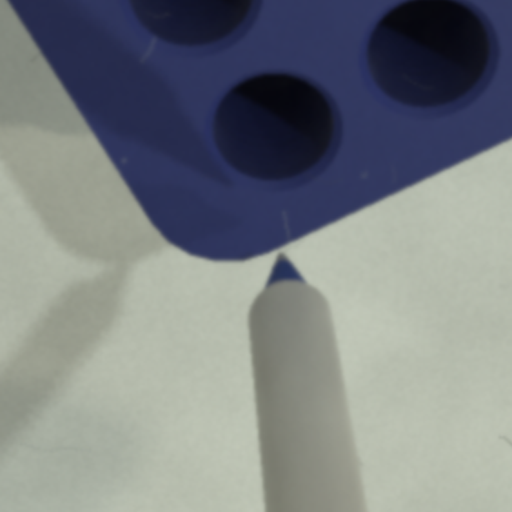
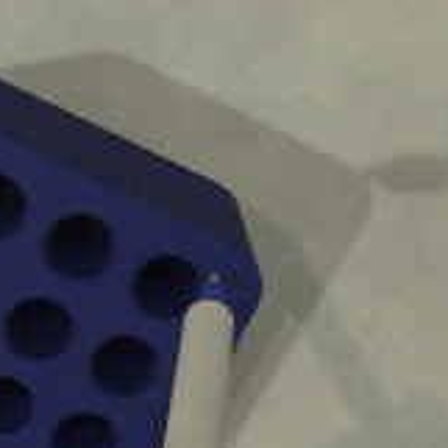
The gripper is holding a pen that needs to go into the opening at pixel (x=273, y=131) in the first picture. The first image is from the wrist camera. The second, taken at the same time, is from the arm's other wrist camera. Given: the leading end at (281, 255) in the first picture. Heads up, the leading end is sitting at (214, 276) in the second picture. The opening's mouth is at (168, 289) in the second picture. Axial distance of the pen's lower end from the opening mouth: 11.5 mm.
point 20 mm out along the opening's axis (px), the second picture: (173, 323)
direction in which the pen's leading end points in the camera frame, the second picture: [0.14, -0.51, 0.85]
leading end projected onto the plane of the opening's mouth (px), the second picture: (210, 258)
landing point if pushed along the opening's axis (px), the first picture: (276, 211)
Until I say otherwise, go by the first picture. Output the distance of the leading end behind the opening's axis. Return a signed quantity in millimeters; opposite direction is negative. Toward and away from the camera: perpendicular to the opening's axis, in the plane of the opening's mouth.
+12
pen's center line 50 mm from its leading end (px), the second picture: (199, 396)
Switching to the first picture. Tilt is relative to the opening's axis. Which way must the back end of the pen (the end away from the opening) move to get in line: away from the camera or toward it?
Away from the camera
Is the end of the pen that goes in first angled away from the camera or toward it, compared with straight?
away
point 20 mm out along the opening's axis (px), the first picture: (282, 207)
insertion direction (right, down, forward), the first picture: [-0.05, -0.50, 0.86]
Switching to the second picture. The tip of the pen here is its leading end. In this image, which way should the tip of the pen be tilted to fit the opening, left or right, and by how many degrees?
Left, 9 degrees
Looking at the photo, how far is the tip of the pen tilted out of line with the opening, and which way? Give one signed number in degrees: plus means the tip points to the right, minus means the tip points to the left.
9°
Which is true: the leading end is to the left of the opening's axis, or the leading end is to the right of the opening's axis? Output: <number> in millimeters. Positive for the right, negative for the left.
+11
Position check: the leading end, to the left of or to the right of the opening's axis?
right
